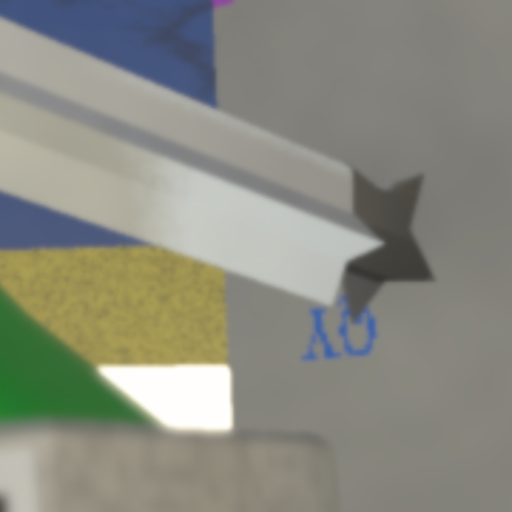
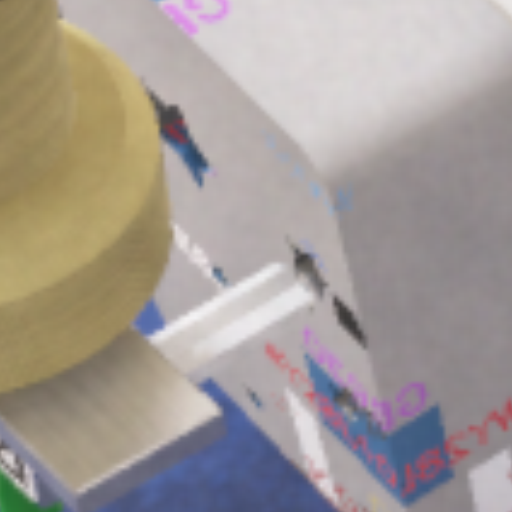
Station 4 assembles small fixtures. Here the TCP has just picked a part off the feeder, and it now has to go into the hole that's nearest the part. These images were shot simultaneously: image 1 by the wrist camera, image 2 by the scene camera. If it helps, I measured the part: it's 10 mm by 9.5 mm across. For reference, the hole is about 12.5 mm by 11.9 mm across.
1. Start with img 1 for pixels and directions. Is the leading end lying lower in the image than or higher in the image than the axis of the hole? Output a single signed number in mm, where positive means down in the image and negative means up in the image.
+1
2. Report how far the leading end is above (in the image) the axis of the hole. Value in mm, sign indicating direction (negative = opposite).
-1
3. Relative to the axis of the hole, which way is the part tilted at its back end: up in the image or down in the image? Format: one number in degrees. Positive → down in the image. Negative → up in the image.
-1
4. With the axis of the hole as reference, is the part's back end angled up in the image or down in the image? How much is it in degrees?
Up, 1°
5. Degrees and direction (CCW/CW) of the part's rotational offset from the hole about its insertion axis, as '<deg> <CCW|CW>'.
21 CCW
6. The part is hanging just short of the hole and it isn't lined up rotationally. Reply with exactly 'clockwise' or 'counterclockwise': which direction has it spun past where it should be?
counterclockwise
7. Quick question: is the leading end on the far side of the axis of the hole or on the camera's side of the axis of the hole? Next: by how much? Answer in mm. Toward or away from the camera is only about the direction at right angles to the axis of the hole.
Far side, 1 mm
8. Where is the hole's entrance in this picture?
x=368, y=235
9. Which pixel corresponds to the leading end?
x=328, y=234
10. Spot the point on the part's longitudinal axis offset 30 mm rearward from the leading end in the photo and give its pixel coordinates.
x=62, y=131
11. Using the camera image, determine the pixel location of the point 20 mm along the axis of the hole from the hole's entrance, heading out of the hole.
x=201, y=174
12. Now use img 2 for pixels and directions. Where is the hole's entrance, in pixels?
x=309, y=270
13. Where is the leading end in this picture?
x=300, y=284
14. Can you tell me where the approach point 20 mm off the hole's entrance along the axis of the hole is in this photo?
x=202, y=334
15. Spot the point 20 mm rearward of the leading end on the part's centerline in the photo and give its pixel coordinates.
x=192, y=349
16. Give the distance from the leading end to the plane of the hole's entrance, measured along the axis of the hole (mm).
3 mm
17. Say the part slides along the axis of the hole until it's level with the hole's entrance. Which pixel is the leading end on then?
x=315, y=275
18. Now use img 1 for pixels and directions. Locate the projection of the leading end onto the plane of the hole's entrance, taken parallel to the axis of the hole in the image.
x=350, y=242
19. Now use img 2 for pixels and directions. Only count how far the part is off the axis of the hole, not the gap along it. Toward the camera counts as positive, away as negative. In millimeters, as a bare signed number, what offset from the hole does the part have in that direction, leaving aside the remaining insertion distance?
1
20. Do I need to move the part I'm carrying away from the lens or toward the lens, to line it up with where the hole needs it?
I need to move it away from the lens.
